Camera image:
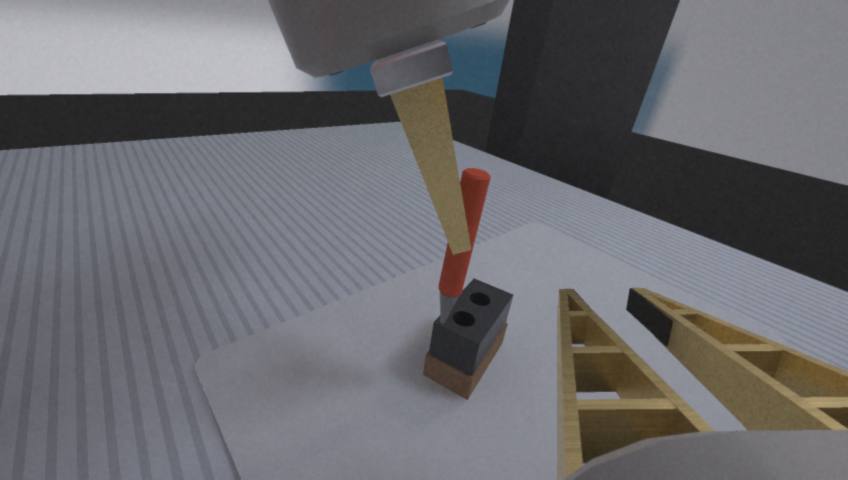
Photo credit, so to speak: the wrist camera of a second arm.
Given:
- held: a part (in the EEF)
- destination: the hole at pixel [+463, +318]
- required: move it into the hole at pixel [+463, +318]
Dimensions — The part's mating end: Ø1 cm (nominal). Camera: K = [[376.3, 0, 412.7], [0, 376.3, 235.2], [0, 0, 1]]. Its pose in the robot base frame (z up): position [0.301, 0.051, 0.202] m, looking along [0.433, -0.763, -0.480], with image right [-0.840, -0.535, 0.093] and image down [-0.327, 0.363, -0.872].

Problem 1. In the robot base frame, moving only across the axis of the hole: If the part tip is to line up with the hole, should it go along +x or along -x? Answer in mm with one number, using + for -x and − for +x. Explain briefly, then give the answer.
Move right ≈ 10.2 mm, along [-0.94, -0.34, 0.00]
Move to the far side ≈ 13.7 mm, along [0.34, -0.94, 0.00]
x: 10.2 × -0.94 + 13.7 × 0.34 = -4.9 mm
Answer: 4.9
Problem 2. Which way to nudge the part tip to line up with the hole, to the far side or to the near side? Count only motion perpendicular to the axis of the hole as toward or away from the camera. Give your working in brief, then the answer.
Bottom at [442, 322], hole at [463, 318]
Gap along the axis ≈ 6.4 mm
Pushed straight in, it lands at [440, 331]
Its miss has a component of 17.9 px to the near side
Scale that way ≈ 1.31 px/mm
Offset = 17.9 / 1.31 = 13.7 mm
Answer: far side
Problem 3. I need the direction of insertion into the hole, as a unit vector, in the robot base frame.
[0.00, 0.00, -1.00]
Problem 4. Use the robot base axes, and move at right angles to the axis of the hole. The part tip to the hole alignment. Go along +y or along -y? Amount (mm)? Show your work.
Move right ≈ 10.2 mm, along [-0.94, -0.34, 0.00]
Move to the far side ≈ 13.7 mm, along [0.34, -0.94, 0.00]
y: 10.2 × -0.34 + 13.7 × -0.94 = -16.3 mm
Answer: -y, 16.3 mm
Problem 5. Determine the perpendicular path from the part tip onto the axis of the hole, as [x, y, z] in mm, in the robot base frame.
[-4.9, -16.4, 0.0]
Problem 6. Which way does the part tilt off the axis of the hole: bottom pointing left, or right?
left
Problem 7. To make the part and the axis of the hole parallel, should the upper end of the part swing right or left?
left
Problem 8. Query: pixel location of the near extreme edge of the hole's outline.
[462, 326]
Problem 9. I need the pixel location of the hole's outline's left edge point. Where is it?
[452, 316]
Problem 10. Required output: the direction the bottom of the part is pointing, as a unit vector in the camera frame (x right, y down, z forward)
[-0.13, 0.86, 0.49]
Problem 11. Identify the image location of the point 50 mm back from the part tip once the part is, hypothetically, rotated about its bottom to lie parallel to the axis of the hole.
[457, 233]
